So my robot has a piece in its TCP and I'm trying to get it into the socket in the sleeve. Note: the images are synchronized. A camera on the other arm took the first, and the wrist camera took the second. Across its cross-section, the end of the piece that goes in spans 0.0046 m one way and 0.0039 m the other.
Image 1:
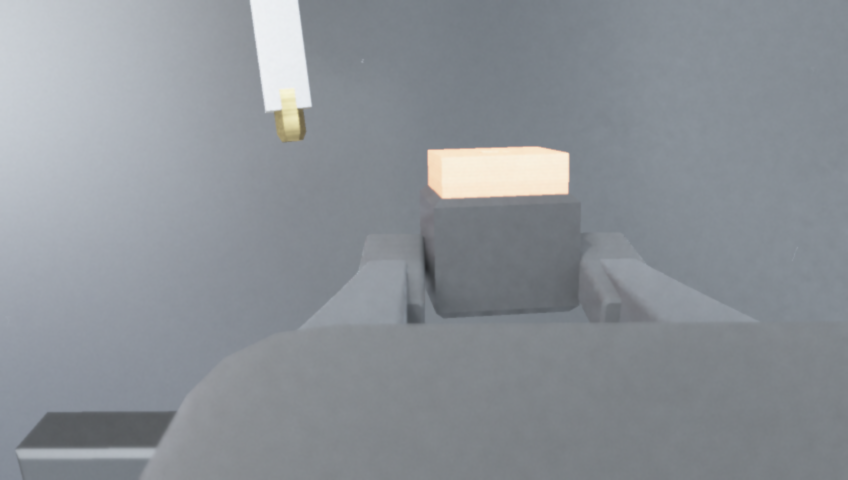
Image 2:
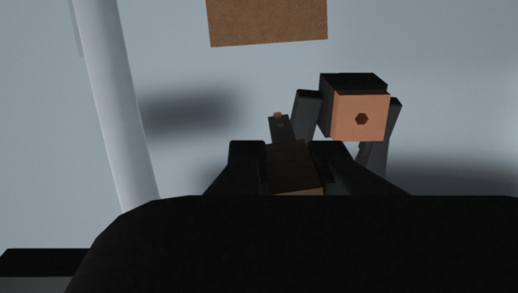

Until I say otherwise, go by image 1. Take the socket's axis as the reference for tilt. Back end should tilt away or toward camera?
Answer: toward

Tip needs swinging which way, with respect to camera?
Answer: Away from the camera.

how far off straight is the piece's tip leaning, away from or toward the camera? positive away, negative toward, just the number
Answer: -4.7°

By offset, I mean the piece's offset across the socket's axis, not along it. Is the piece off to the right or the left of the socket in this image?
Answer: The left

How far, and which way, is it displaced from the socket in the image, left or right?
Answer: 31.4 mm left

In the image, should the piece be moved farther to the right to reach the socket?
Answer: Yes

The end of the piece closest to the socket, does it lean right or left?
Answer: It leans right.

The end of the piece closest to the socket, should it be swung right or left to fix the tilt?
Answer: It should be swung left.

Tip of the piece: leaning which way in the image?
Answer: Right
